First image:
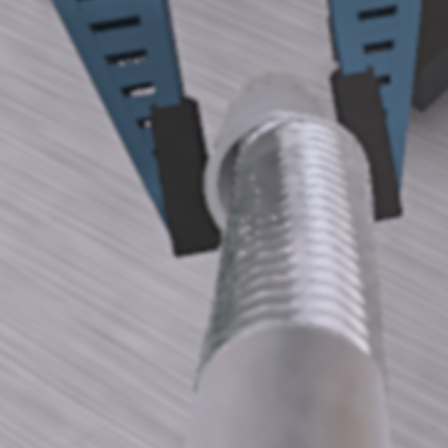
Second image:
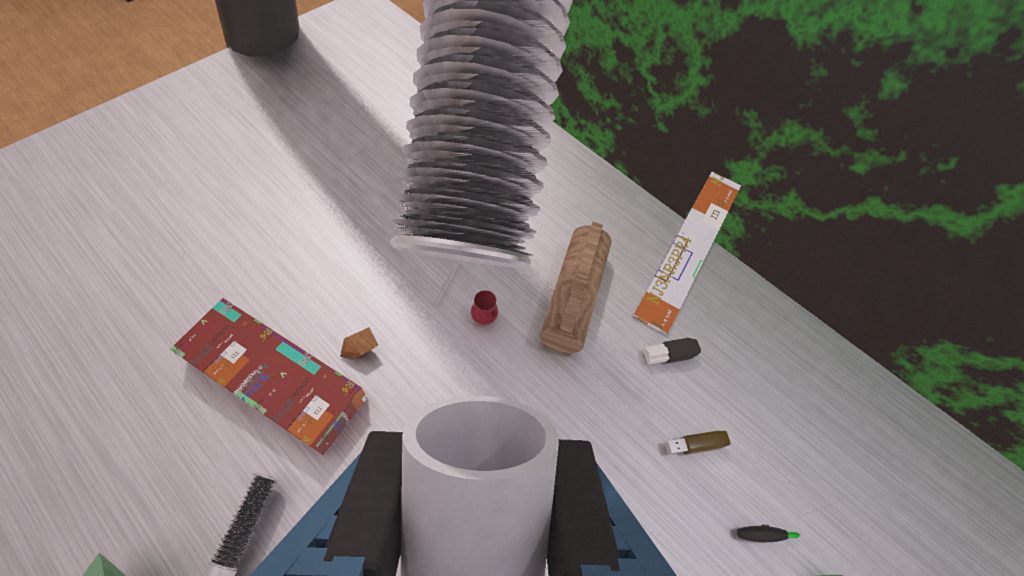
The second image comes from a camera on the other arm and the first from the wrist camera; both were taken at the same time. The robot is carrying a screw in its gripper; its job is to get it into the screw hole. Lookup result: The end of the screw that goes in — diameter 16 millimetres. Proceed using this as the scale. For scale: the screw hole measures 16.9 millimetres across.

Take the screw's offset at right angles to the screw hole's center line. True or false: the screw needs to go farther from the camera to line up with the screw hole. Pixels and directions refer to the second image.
True
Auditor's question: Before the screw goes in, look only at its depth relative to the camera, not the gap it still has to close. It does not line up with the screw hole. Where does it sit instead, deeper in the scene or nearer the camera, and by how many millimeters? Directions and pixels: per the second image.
Nearer the camera, 4 mm
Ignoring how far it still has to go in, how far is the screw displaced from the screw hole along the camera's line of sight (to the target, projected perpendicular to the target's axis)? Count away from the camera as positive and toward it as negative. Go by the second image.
-4 mm
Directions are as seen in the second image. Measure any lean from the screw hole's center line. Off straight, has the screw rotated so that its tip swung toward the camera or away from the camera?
Toward the camera
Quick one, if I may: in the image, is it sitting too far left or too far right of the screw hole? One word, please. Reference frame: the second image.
left
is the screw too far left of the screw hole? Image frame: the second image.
yes
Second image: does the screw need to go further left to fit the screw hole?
no
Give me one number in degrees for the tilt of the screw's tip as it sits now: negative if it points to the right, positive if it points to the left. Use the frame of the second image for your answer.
+5°
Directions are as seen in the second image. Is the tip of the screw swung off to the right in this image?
No.
